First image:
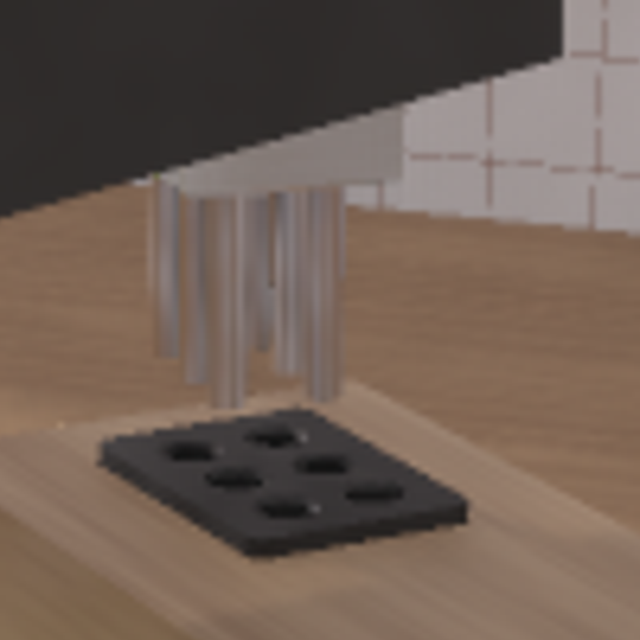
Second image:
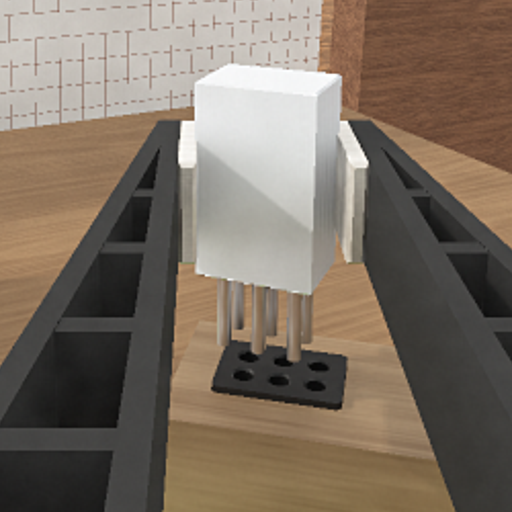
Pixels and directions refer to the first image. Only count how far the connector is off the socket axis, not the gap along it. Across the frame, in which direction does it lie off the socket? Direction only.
left
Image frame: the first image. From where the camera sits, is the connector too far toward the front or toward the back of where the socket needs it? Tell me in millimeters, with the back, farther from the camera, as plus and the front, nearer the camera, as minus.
+1.8 mm
